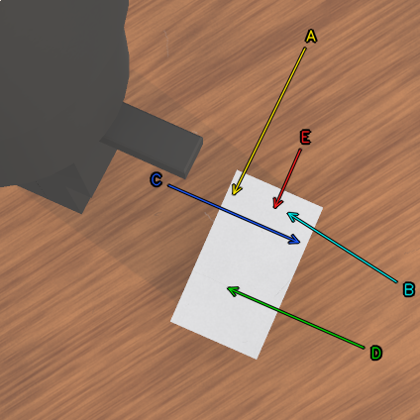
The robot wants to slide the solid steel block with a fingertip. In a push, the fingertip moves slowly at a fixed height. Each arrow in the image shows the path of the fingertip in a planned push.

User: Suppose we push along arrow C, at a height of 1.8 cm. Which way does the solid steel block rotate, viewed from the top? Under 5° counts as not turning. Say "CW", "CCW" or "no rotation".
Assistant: CW
